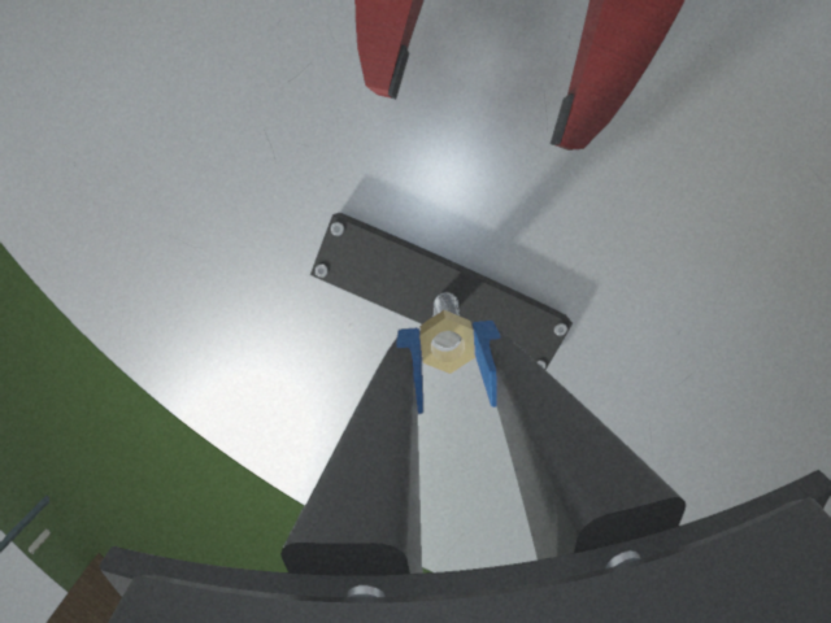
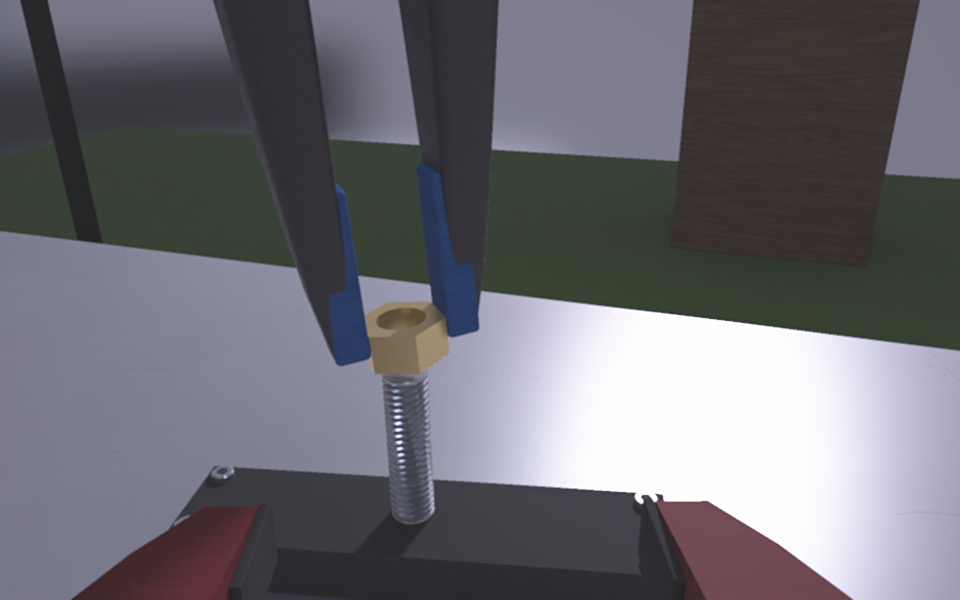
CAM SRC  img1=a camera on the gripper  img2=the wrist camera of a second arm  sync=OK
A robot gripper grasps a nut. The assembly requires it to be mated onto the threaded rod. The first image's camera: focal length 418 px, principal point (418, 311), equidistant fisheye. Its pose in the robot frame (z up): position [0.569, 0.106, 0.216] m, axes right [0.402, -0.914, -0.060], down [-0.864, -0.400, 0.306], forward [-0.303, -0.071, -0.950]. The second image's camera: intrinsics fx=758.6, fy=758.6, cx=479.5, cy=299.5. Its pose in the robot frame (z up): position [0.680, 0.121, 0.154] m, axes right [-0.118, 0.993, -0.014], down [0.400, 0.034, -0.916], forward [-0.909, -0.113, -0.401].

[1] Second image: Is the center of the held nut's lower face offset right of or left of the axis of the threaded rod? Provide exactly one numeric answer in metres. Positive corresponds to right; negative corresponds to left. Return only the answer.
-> 0.001

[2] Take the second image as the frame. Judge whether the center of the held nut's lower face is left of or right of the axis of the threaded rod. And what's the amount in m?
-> Right, 0.001 m

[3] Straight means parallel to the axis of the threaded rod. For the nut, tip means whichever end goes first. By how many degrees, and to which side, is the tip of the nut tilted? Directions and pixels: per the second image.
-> 3.9° to the right

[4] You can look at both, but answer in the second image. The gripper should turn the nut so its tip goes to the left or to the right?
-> So the tip goes to the left.

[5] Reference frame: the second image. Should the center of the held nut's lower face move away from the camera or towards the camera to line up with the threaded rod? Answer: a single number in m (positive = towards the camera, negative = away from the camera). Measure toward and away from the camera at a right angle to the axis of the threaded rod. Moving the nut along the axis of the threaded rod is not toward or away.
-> -0.002

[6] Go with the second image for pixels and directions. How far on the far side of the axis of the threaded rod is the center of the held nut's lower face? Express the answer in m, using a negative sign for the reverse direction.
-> -0.002
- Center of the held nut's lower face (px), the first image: (446, 336)
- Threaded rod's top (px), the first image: (446, 335)
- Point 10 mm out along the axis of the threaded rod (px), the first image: (446, 345)
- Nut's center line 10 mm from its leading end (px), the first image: (447, 346)
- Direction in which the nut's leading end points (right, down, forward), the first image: [-0.01, -0.31, 0.95]
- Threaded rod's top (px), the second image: (404, 371)
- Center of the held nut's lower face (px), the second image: (405, 355)
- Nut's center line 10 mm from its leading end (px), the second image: (400, 319)
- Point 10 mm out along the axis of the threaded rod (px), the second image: (402, 336)
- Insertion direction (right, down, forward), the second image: [0.01, 0.92, 0.40]
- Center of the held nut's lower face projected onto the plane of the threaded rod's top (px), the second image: (407, 374)
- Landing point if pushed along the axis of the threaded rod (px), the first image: (446, 331)
